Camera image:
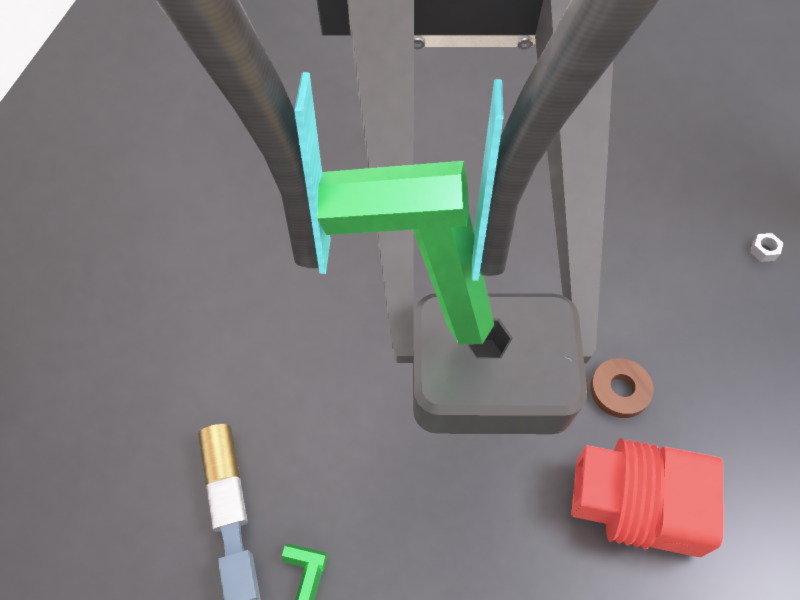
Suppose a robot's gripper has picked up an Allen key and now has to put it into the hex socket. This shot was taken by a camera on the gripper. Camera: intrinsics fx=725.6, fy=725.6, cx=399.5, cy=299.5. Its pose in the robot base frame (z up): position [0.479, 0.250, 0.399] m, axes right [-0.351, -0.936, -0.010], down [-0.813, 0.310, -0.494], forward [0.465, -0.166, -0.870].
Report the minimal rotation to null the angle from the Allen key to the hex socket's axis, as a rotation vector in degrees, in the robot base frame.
[10, -4, 1]
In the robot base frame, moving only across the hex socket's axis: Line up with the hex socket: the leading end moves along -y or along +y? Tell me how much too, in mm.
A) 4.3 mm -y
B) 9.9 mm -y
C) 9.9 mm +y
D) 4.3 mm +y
A
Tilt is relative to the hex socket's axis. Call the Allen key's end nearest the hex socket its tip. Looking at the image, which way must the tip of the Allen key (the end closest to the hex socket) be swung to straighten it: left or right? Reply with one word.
left
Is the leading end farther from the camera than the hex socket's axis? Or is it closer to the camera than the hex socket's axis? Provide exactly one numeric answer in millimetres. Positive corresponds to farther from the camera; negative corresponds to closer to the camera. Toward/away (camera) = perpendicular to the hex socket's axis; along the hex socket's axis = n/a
-1.9
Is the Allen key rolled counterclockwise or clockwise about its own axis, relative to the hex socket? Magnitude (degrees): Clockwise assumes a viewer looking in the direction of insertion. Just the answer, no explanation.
3 deg clockwise
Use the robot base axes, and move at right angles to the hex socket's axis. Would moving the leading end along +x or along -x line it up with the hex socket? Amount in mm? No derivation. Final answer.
0.7 mm -x
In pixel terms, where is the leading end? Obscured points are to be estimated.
(471, 326)
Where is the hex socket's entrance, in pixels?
(487, 337)
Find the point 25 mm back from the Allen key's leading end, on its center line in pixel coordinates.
(454, 270)
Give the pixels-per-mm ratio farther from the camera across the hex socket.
4.2
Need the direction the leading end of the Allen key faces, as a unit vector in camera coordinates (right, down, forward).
[0.20, 0.44, 0.88]
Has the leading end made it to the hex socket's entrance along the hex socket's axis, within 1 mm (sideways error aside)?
No
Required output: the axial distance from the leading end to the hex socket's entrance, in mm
7.9
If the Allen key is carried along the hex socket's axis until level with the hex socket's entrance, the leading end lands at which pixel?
(468, 341)
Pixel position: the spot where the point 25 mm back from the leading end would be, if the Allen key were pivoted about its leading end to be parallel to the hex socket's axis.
(482, 269)
